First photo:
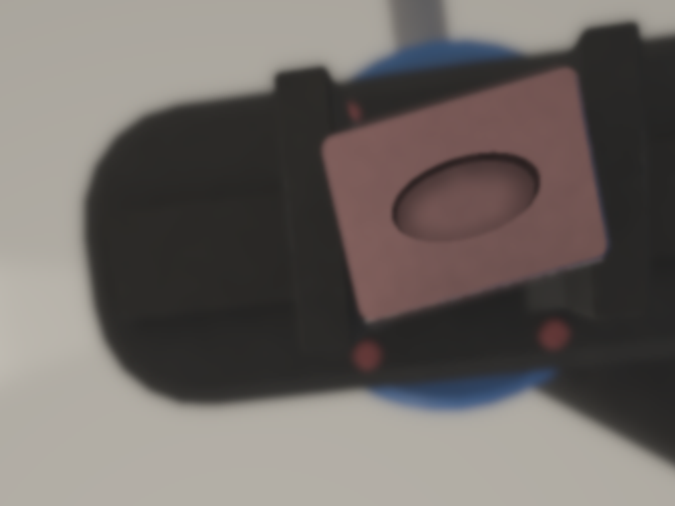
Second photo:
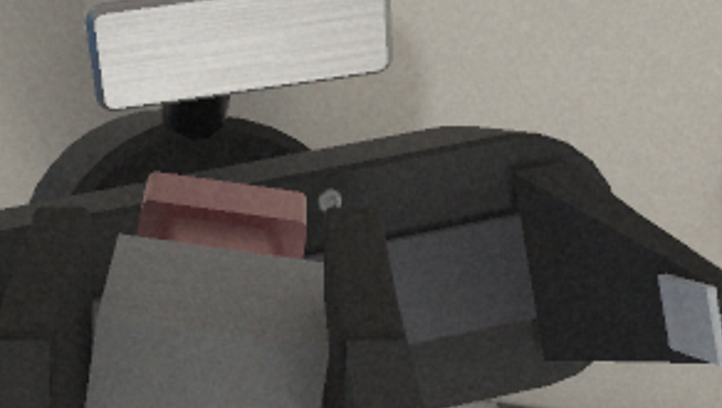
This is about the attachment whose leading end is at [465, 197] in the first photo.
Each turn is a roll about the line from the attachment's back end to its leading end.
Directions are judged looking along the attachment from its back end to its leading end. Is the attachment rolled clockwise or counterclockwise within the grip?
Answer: Clockwise
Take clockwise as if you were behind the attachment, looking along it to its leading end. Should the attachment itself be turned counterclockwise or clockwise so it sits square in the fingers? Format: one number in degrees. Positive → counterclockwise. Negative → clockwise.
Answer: 8
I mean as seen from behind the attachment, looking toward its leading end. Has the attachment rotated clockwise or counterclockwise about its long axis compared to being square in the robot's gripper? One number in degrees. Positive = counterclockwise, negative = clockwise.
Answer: -8
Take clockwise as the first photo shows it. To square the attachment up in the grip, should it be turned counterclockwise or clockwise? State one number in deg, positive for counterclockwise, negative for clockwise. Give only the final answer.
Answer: -8
